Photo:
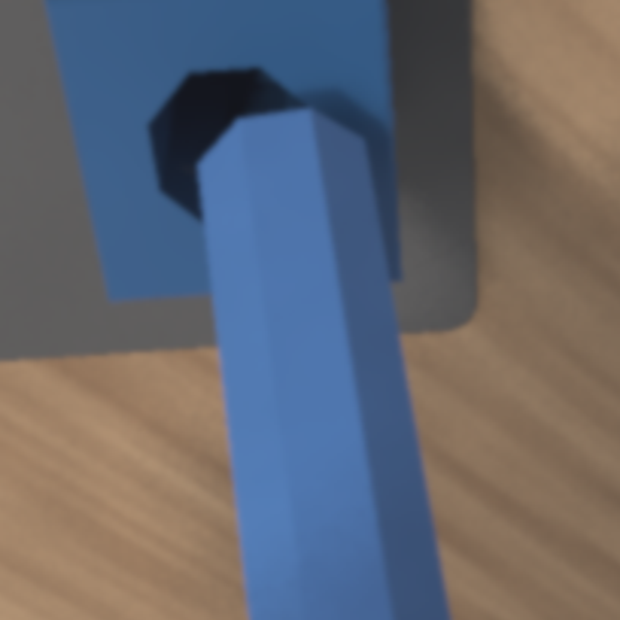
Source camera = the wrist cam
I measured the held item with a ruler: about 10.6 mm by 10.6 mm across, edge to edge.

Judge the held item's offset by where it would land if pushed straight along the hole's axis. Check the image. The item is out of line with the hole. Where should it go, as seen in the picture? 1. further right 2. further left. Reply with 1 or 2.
2
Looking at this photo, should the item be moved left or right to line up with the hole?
It should be moved left.
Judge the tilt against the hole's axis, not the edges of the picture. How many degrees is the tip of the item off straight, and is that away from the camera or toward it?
19°, toward the camera
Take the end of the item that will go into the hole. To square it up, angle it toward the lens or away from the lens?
Away from the lens
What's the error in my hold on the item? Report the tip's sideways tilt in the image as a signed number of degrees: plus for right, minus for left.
-9°
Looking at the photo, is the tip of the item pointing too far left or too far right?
It's pointing too far left.
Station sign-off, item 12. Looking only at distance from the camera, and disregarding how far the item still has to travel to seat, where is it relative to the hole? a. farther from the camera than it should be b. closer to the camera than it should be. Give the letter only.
b
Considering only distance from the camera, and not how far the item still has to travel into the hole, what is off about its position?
It is too close to the camera
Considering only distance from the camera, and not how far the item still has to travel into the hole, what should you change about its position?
Move it farther from the camera
